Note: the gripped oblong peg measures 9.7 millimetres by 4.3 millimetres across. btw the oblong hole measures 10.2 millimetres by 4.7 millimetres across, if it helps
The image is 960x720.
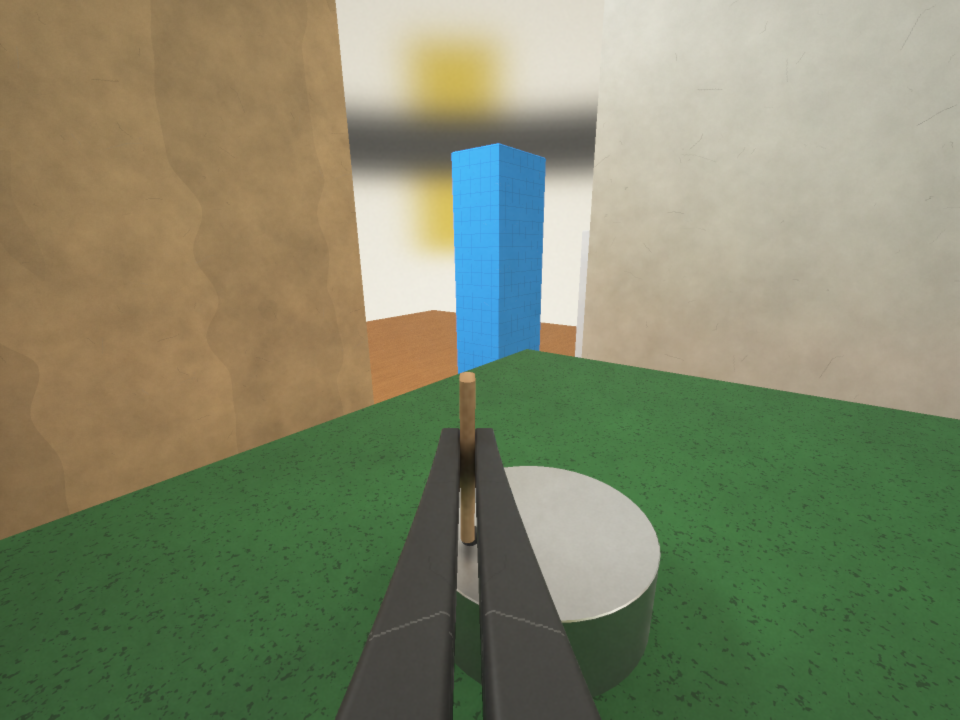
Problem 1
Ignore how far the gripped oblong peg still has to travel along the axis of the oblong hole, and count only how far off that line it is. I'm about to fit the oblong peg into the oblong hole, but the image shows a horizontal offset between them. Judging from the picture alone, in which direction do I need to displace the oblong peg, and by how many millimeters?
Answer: Right, 0.9 mm.
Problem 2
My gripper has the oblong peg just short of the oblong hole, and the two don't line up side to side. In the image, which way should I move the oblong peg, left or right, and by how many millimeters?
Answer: Right, 0.9 mm
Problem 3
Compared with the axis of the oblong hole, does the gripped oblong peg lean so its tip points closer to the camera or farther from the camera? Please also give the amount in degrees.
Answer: 0°
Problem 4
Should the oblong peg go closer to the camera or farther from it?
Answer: Farther
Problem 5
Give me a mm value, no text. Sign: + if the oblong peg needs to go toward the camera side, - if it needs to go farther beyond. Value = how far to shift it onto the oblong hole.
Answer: -2.9
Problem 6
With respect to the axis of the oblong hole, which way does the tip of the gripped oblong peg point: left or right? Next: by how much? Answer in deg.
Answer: Left, 1°
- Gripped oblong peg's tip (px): [467, 532]
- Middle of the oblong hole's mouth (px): [470, 534]
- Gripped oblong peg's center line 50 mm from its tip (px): [467, 381]
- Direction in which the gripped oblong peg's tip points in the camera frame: [-0.01, 0.96, 0.29]
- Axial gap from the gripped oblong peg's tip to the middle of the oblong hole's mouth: 3.2 mm
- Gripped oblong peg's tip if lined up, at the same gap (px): [470, 526]
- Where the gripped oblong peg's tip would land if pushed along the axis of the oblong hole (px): [467, 541]
